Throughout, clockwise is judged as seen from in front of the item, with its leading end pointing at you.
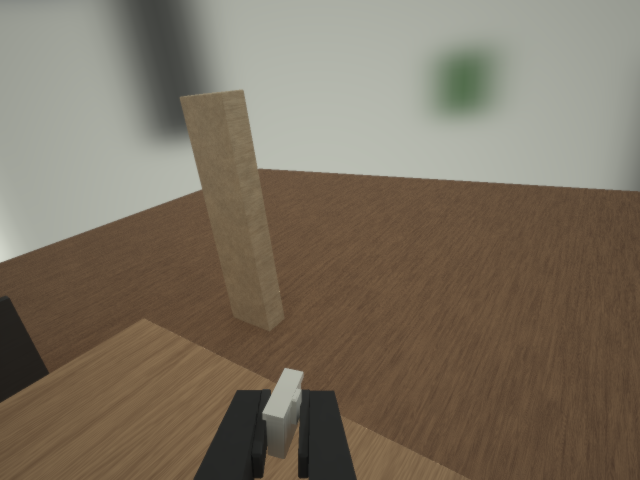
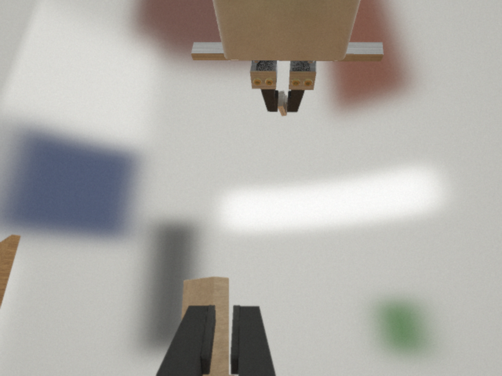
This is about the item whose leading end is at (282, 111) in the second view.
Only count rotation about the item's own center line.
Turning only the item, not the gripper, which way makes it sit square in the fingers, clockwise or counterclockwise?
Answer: Clockwise
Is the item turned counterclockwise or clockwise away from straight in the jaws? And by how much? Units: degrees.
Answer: 16° counterclockwise
